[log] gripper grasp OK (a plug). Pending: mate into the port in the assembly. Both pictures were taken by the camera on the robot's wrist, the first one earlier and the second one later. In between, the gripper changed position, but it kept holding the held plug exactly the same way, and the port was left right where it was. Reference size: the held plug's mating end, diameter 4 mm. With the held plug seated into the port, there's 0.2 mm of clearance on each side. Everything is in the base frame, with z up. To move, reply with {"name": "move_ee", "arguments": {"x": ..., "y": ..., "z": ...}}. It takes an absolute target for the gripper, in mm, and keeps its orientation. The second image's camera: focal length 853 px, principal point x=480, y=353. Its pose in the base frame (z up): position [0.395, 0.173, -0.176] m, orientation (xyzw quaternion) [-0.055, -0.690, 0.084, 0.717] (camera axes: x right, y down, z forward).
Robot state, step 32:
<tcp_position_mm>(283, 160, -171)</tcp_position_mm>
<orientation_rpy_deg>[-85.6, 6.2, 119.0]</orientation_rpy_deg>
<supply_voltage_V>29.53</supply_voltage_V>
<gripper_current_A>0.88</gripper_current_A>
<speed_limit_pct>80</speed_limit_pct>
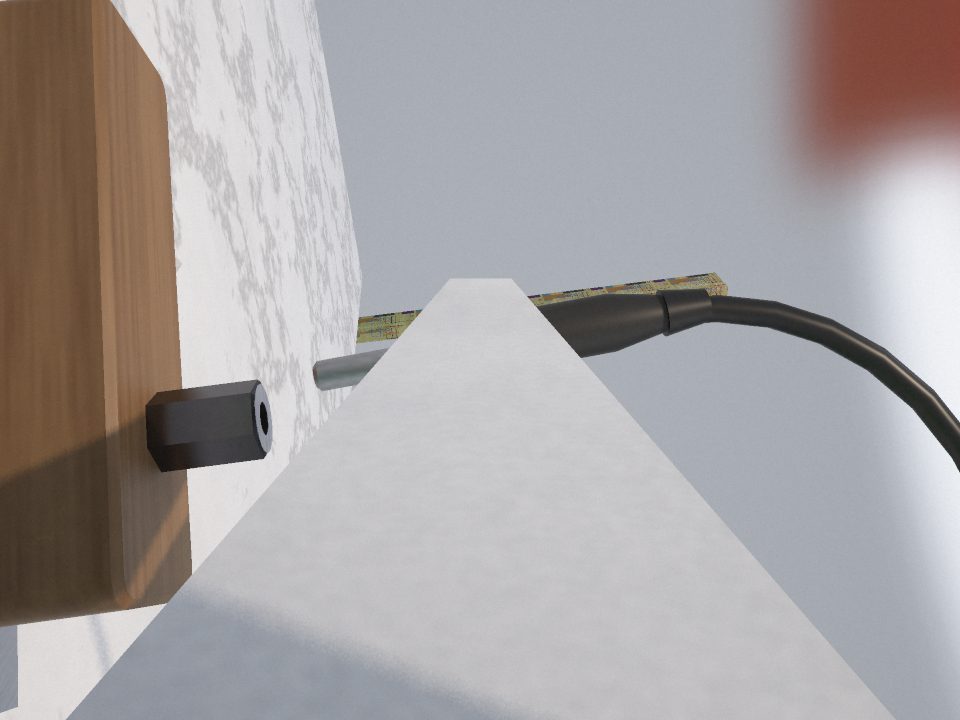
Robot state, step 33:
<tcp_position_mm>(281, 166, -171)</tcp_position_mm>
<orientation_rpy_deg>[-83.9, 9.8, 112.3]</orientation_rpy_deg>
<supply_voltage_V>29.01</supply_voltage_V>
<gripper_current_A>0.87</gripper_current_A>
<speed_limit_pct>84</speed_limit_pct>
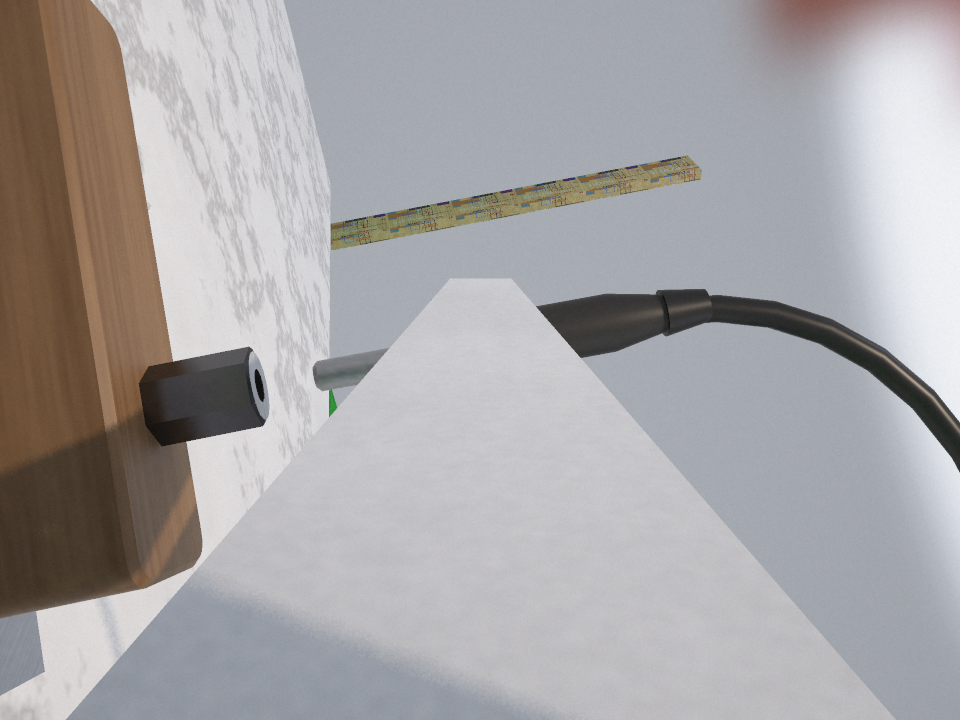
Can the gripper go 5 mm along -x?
{"name": "move_ee", "arguments": {"x": 276, "y": 166, "z": -171}}
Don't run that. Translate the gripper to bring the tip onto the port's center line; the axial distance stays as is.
{"name": "move_ee", "arguments": {"x": 280, "y": 166, "z": -171}}
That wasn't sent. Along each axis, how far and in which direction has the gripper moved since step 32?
(-2, 6, 0)
